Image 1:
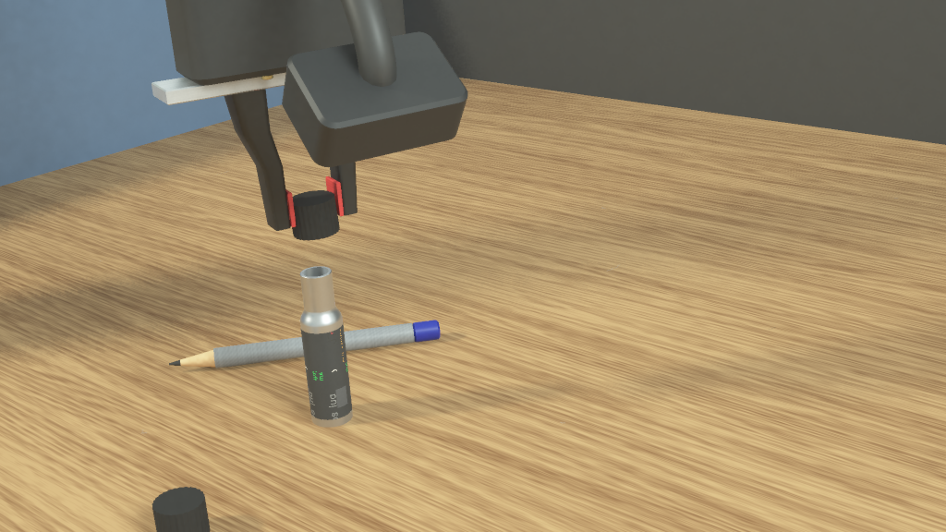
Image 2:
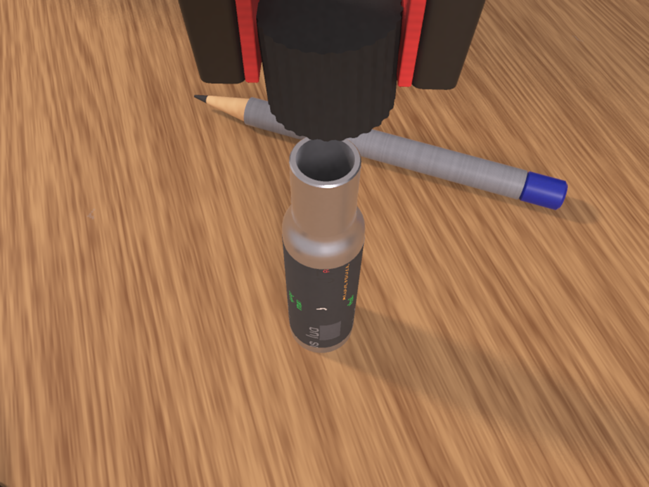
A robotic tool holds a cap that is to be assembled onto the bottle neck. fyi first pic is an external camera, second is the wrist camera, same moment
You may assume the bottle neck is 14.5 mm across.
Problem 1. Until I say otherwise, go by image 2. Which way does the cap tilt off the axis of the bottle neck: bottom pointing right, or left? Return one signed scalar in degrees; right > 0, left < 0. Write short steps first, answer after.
Bottom at (331, 95)
10 mm back along its center line: (329, 43)
If it were straight, that would be at (333, 43)
The difference has a component of 3.4 px left
At about 6.69 px/mm, that's 3.4 / 6.69 = 0.5 mm
Its tail end leans asin(0.5 / 10) = 3° that way, so its bottom points right
Final answer: 3

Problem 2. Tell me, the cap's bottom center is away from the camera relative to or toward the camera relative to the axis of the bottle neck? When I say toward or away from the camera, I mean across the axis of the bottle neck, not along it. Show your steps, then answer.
Image 2: bottom at (331, 95), bottle neck at (325, 158)
Image 1: bottom at (316, 231), bottle neck at (315, 271)
Let g be the gap along the axis, d the offset away from image 2's camera, and s the offset to the right in image 2
s ≈ 0.8 mm
In image 2 it looks 10.3 mm out along the axis: 0.67 g + 0.74 d = 10.3
In image 1 it looks 17.8 mm out along the axis: 0.93 g + 0.34 d + 0.12 s = 17.8
Solving: g = 20.8 mm, d = -5.0 mm
Final answer: toward
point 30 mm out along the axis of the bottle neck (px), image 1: (308, 209)
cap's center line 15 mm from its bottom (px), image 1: (311, 200)
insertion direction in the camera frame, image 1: [0.06, 0.93, 0.37]
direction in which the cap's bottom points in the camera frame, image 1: [0.11, 0.92, 0.38]
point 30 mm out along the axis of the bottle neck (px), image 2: (328, 27)
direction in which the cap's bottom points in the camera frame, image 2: [0.03, 0.56, 0.83]
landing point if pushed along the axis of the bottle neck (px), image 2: (328, 177)
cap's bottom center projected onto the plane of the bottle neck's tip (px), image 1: (321, 274)
